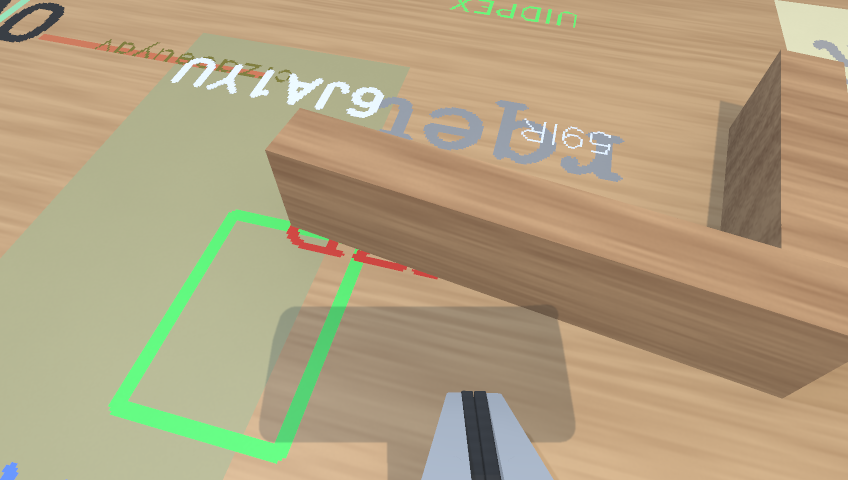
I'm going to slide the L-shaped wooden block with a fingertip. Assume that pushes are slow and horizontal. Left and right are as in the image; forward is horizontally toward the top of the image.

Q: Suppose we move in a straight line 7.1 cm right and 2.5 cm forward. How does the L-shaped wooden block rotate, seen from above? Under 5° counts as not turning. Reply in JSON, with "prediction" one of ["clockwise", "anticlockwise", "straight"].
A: {"prediction": "anticlockwise"}
